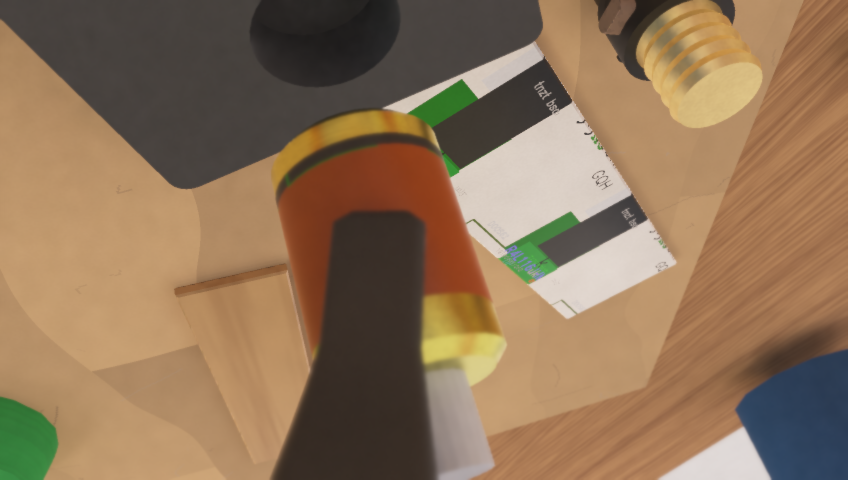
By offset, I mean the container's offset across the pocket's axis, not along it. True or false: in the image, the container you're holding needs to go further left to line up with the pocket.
False

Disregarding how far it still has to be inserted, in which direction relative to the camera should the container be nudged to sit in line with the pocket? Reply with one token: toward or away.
away

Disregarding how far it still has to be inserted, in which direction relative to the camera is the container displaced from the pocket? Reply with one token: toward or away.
toward

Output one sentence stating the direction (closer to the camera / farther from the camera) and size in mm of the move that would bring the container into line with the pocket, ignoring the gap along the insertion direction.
Move it 4 mm farther from the camera.

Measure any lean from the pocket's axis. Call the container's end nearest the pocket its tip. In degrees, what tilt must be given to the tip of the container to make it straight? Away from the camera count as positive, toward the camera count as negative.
+9°
